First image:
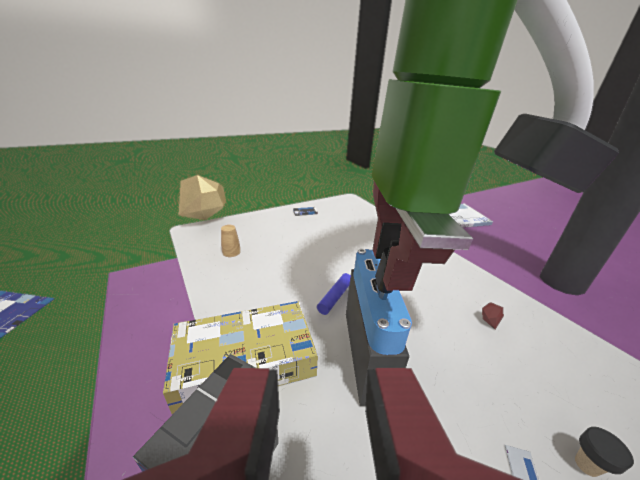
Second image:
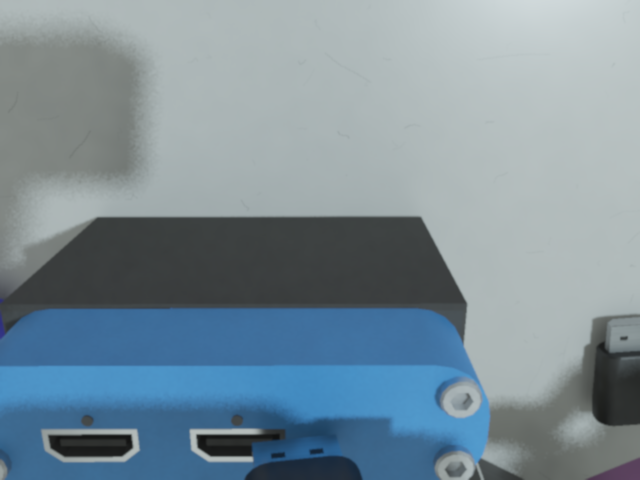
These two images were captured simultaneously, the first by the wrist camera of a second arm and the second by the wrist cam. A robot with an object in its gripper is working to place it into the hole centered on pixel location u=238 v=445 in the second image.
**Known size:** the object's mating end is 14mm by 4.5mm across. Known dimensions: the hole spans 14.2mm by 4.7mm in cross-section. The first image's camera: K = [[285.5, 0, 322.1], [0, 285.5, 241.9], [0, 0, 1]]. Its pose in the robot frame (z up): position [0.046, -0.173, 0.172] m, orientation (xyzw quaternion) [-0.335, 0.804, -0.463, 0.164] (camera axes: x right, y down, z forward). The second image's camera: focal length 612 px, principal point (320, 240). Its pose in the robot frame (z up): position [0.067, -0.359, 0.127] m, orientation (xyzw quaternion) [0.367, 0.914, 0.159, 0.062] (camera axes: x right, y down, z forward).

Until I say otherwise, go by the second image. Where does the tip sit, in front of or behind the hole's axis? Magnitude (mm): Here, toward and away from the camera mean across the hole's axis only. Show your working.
The second image: tip at (294, 449), hole at (238, 445)
The first image: tip at (380, 292), hole at (376, 285)
Let g be the gap along the axis, d the offset away from the second image's camera, and s the offset to the right in the second image
s ≈ 9.4 mm
In the second image it looks -0.8 mm out along the axis: 0.63 g + 0.78 d - 0.05 s = -0.8
In the first image it looks -3.8 mm out along the axis: 0.78 g - 0.12 d - 0.61 s = -3.8
Solving: g = 2.1 mm, d = -2.2 mm
Answer: in front, 2.2 mm

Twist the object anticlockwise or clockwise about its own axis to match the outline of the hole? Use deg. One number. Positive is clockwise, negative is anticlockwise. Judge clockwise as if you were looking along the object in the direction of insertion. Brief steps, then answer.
Across its tip, its midline runs from (252, 453) to (335, 445)
Matched to the hole, that would run from (252, 453) to (335, 445)
So it's rolled about 0°
Answer: 0

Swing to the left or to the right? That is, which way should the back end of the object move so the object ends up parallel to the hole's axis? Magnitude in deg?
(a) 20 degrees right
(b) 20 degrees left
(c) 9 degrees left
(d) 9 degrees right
c

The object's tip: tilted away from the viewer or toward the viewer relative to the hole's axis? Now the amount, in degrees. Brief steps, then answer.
If it were straight, the object would be seen about 39° from end-on
It's seen about 36° from end-on
Its back end leans 39 - 36 = 3° toward the viewer, so its tip points away from the viewer
Answer: away, 3 degrees

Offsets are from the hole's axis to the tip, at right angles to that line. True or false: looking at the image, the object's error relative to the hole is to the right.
True

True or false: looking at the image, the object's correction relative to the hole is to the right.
False
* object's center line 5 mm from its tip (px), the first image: (382, 287)
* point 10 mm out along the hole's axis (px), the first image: (378, 274)
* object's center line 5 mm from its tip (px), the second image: (298, 468)
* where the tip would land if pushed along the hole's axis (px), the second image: (294, 440)
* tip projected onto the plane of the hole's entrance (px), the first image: (380, 294)

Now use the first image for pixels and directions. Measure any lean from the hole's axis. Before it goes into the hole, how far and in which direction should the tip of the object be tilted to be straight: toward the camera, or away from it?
8° toward the camera

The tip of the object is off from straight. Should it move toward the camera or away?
toward
